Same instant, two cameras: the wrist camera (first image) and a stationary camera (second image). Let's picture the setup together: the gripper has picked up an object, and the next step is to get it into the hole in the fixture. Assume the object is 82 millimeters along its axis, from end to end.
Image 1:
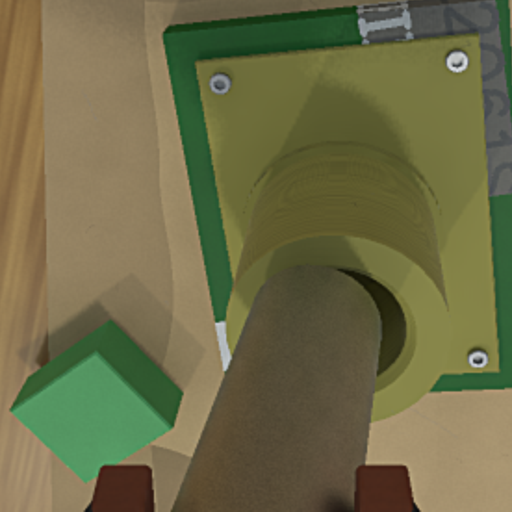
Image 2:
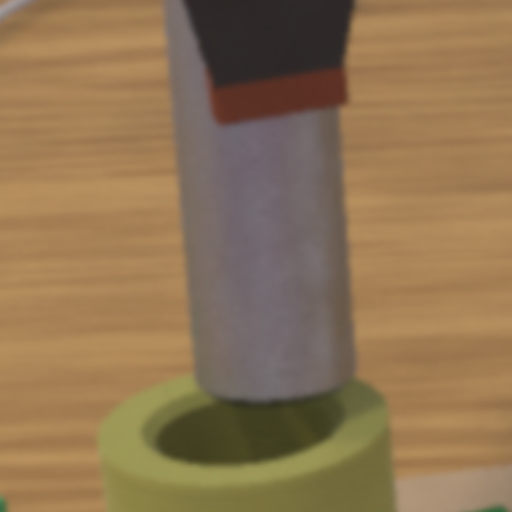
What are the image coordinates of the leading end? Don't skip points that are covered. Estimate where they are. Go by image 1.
[316, 317]
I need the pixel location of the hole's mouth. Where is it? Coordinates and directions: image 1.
[336, 334]
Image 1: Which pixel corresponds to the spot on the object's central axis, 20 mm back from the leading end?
[300, 381]
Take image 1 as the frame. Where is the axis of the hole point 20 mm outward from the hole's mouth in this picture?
[333, 402]
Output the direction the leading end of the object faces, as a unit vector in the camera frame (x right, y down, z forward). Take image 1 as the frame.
[0.19, -0.29, 0.94]
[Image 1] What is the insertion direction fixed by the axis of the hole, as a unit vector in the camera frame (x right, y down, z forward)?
[0.09, -0.33, 0.94]
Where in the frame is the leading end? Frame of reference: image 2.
[276, 386]
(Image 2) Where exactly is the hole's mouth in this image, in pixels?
[243, 422]
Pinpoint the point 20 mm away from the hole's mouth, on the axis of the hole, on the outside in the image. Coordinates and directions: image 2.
[231, 306]
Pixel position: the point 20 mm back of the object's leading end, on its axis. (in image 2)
[267, 266]
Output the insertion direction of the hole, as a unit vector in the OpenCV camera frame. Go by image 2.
[0.06, 0.91, 0.41]
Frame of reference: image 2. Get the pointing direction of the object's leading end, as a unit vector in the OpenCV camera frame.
[0.04, 0.95, 0.32]
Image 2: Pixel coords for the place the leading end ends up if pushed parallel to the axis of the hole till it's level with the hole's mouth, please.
[279, 406]
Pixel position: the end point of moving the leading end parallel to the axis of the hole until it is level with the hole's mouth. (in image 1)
[317, 306]
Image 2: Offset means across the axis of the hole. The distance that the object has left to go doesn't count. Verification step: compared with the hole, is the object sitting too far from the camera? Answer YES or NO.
YES
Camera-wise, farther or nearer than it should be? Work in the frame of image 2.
Farther
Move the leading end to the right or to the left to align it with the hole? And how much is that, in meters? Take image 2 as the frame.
0.0059 m left
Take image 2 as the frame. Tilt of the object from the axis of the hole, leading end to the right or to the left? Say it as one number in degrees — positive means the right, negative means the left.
-1
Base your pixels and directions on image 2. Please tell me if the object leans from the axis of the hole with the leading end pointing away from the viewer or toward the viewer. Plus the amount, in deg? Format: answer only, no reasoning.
6° toward
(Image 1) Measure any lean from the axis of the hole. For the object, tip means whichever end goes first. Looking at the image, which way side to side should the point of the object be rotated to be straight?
Left
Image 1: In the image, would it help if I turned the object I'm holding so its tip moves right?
No
